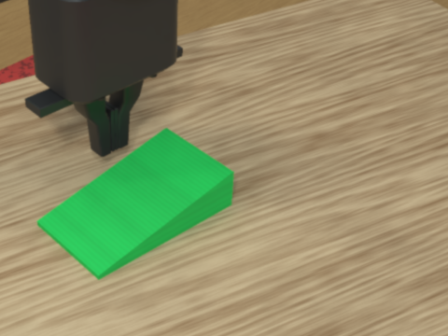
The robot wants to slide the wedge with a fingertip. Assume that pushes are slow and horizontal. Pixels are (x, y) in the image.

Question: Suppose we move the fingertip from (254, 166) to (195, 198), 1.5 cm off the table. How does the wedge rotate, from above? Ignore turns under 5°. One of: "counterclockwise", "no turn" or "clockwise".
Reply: clockwise
